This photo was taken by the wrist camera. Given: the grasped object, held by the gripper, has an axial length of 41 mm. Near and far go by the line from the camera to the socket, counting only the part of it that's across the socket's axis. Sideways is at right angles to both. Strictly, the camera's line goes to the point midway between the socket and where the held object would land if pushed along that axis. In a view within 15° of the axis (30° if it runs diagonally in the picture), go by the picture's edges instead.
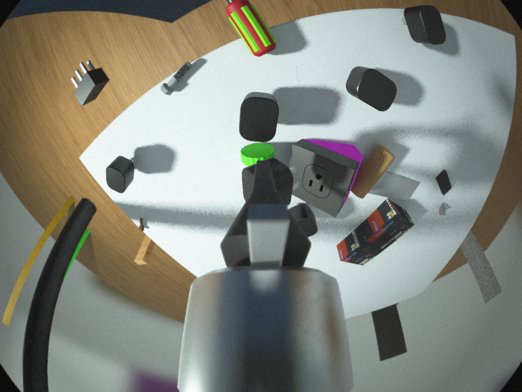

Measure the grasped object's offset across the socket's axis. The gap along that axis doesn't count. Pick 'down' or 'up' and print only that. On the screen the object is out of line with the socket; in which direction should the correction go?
down
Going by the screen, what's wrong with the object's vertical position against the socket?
It's high
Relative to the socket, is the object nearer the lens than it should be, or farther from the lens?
Nearer
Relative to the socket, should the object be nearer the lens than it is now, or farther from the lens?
Farther
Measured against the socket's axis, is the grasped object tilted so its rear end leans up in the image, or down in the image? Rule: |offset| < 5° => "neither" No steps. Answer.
Up
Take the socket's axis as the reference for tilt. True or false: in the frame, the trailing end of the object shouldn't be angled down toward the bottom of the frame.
False
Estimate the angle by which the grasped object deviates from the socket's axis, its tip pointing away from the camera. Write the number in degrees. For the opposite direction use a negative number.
-10
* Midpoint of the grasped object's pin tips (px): (293, 175)
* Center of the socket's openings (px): (317, 181)
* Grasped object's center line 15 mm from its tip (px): (279, 181)
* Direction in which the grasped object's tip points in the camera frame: [0.81, -0.40, 0.43]
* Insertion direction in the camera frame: [0.63, -0.49, 0.60]
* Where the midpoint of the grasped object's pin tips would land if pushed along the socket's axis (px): (312, 160)
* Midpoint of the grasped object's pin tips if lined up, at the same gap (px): (299, 199)
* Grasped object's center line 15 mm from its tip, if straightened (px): (283, 183)
